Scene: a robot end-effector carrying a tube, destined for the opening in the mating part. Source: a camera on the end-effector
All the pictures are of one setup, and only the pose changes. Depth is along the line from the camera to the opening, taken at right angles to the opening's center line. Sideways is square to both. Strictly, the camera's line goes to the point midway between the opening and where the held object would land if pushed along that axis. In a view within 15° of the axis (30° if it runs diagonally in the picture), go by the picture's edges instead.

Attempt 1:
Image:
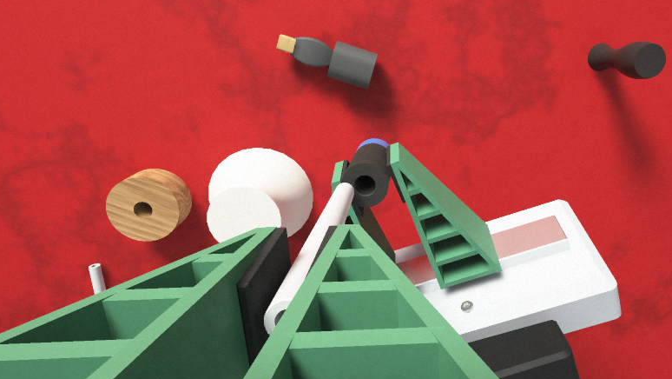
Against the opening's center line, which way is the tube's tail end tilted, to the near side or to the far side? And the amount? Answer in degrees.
Near side, 10 degrees
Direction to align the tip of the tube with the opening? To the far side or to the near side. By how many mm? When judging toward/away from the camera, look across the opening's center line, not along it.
Near side, 3 mm
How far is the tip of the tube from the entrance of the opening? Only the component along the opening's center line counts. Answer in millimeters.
3 mm

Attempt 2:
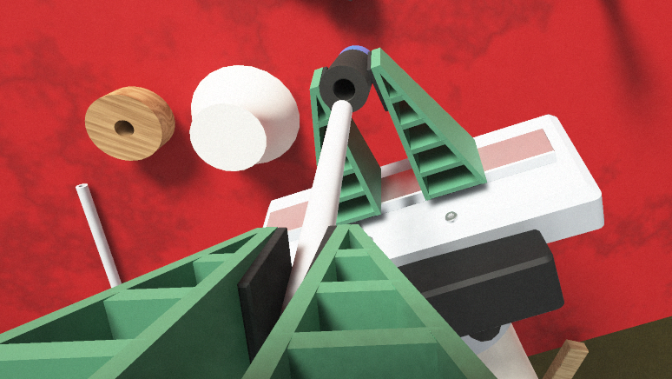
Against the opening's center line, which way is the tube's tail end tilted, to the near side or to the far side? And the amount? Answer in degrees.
Far side, 3 degrees
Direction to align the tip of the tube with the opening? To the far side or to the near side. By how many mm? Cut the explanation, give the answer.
Near side, 4 mm
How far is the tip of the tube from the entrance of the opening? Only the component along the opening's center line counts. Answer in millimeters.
6 mm

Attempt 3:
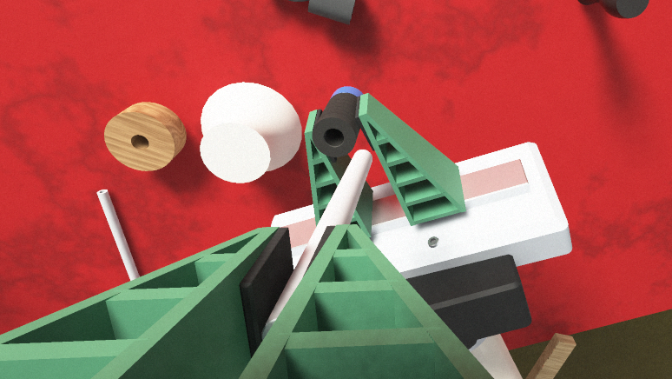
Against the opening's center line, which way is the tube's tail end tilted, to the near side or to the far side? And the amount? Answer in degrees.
Near side, 11 degrees
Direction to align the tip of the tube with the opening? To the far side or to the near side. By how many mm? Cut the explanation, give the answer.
Far side, 5 mm
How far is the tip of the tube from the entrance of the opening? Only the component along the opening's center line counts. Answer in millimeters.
17 mm

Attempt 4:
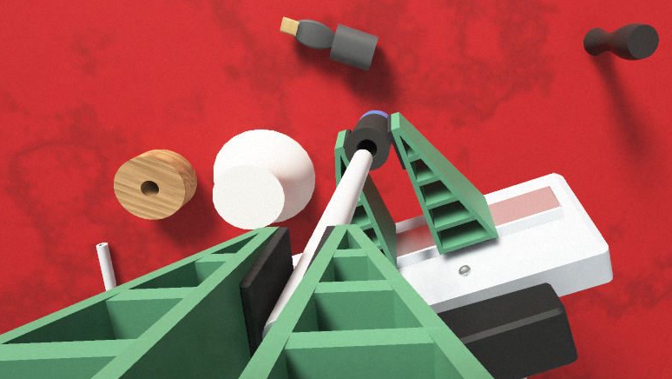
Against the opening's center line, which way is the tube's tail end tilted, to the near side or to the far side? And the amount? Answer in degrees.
0 degrees
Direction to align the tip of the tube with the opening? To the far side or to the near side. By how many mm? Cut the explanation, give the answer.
0 mm
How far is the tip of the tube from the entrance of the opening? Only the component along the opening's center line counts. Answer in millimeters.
11 mm

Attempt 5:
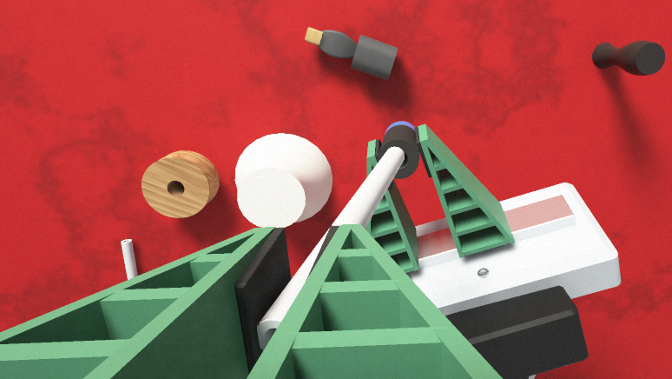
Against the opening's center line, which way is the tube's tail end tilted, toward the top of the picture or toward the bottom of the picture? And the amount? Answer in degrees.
Down, 1 degree
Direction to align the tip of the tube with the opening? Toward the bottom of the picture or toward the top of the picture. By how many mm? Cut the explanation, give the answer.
Down, 8 mm
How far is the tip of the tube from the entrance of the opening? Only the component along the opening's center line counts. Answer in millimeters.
23 mm

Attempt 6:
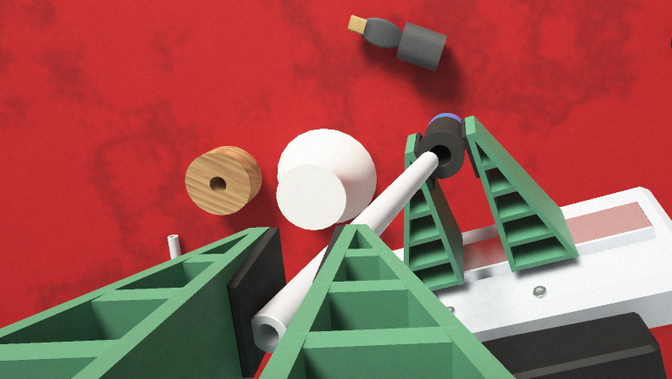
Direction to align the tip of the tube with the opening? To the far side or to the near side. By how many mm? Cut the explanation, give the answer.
Near side, 2 mm
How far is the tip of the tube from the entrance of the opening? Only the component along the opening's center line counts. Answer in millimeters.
2 mm

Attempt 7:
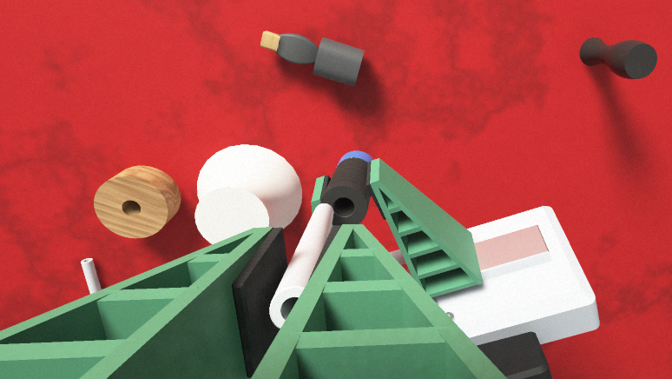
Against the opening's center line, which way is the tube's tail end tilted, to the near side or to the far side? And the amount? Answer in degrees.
Near side, 20 degrees
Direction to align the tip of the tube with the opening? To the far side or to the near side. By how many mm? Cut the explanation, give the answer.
Near side, 3 mm
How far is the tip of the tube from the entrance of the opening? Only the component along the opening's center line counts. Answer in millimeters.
3 mm

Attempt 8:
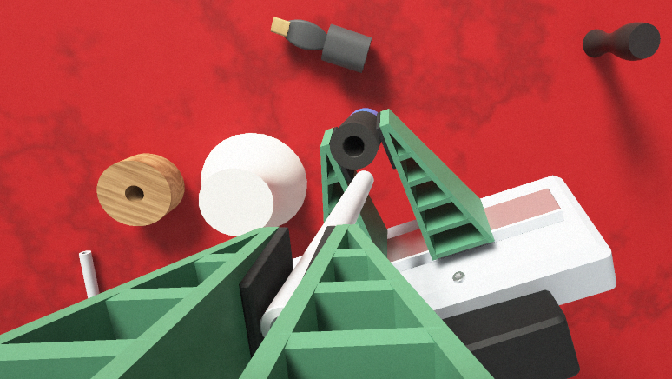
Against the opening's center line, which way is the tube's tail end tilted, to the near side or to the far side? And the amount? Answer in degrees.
Near side, 4 degrees
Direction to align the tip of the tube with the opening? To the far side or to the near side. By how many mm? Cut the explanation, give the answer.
Near side, 7 mm
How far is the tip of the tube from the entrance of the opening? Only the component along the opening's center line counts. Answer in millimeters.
3 mm
